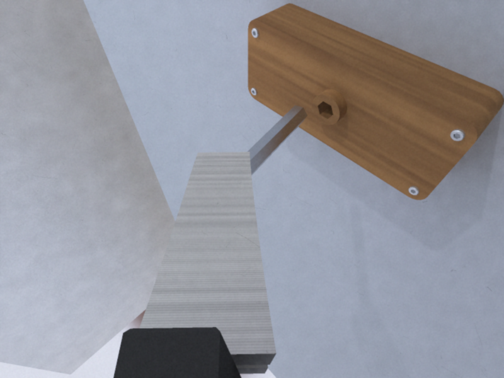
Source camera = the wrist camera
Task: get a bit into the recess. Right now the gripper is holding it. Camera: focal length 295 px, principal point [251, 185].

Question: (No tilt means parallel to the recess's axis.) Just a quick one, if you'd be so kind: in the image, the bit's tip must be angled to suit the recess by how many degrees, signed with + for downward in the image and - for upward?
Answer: +7°
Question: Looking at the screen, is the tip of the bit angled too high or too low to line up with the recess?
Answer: Too high
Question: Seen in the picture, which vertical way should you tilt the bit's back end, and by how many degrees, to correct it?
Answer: Up, 7°
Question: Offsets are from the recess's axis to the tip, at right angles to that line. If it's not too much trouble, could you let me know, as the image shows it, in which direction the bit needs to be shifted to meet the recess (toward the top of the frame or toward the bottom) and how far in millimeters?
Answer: Toward the bottom of the frame, 5.7 mm
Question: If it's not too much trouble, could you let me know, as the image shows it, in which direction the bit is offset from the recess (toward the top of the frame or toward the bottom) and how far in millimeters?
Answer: Toward the top of the frame, 5.7 mm
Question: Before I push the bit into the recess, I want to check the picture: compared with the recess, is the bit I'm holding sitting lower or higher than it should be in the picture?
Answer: higher
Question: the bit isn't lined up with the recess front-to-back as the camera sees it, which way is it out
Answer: back, away from the camera
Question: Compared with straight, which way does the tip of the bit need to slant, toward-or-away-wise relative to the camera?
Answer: Toward the camera
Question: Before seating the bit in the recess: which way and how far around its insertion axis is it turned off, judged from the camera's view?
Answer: counterclockwise 11°
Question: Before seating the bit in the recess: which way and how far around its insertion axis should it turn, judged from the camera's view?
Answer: clockwise 11°
